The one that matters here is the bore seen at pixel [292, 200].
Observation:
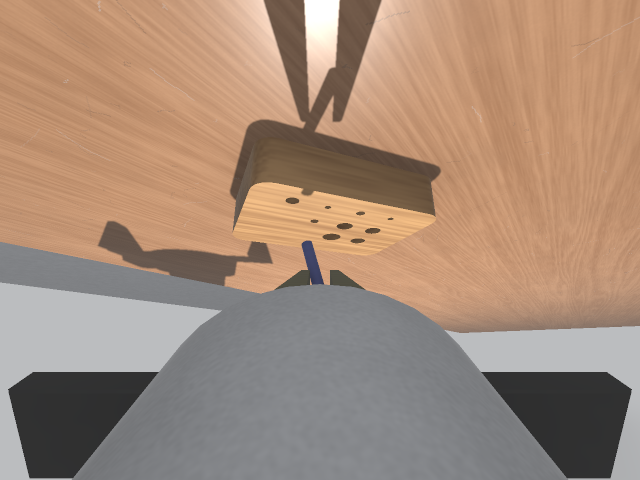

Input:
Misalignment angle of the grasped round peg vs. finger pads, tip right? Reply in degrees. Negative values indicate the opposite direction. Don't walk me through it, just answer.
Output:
-14
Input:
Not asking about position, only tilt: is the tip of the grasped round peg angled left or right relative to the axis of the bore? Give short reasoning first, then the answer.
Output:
Tip at (306, 243)
20 mm back along its center line: (317, 281)
If it were straight, that would be at (306, 286)
The difference has a component of 10.5 px right
At about 2.31 px/mm, that's 10.5 / 2.31 = 4.5 mm
Its rear end leans asin(4.5 / 20) = 13° that way, so its tip points left
Final answer: Left
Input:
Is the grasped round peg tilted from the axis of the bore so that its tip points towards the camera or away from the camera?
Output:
Away
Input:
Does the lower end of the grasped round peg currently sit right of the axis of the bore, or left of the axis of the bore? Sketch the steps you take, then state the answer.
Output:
Tip at (306, 243), bore at (292, 200)
Gap along the axis ≈ 21.0 mm
Pushed straight in, it lands at (307, 203)
Its miss has a component of 15.0 px right
Scale that way ≈ 2.08 px/mm
Offset = 15.0 / 2.08 = 7.2 mm
Final answer: Right
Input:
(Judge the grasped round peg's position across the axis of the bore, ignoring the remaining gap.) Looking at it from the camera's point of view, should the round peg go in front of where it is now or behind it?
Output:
front
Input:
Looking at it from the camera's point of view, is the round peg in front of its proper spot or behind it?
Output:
behind
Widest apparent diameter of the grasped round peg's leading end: 11 px
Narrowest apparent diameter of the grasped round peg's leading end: 6 px
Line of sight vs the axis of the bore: 62°
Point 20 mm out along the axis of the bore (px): (291, 239)
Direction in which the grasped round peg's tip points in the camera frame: [-0.25, -0.79, 0.56]
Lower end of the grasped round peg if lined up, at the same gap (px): (291, 242)
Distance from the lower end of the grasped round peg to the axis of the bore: 7.4 mm
